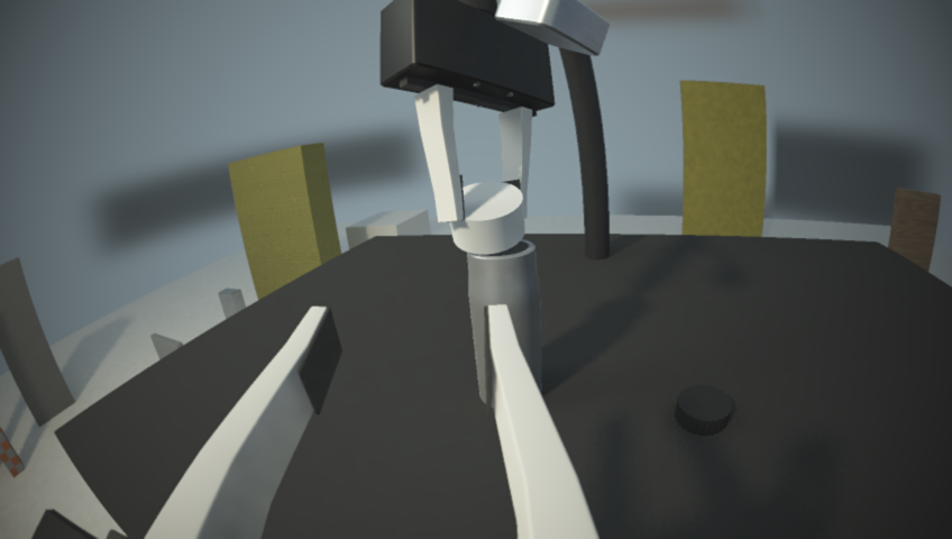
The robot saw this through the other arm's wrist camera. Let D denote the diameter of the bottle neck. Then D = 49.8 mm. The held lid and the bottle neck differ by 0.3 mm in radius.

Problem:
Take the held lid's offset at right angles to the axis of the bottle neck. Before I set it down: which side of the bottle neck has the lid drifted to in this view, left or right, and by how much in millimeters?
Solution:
Left, 7.8 millimeters

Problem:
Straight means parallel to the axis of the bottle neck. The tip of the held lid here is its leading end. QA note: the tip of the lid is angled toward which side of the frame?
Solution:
Right

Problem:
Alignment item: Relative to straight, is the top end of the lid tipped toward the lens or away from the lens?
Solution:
The top end is tipped 21° toward the lens.

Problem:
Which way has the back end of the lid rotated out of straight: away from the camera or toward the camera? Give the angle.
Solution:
Toward the camera, 21°
